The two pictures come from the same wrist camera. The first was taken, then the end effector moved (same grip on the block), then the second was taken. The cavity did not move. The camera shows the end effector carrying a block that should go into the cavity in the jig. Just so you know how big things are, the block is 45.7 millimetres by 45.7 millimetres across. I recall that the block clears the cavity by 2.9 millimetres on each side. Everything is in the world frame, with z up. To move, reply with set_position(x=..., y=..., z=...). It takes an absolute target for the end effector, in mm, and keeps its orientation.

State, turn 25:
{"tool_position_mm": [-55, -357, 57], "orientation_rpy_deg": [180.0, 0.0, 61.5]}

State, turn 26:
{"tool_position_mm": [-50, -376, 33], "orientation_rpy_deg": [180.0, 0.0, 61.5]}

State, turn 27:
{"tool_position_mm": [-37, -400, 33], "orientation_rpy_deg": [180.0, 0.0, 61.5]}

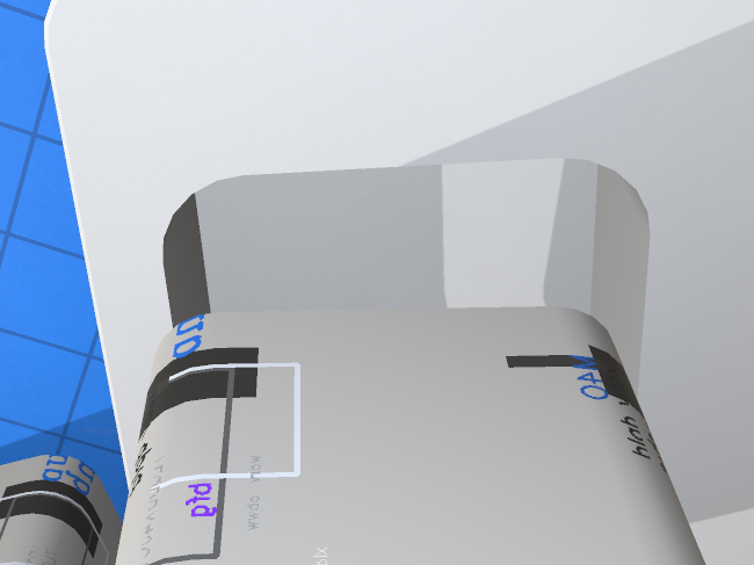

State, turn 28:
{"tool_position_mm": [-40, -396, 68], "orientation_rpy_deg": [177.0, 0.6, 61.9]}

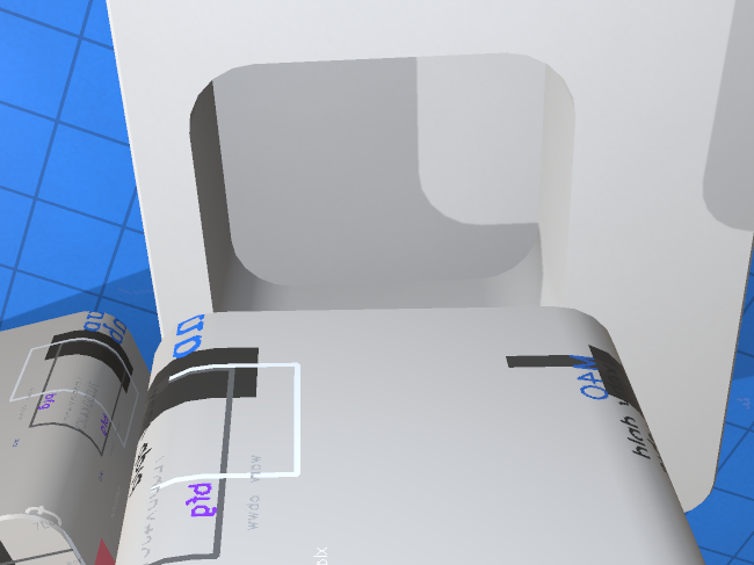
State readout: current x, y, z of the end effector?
[-40, -396, 68]
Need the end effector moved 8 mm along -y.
set_position(x=-40, y=-404, z=68)
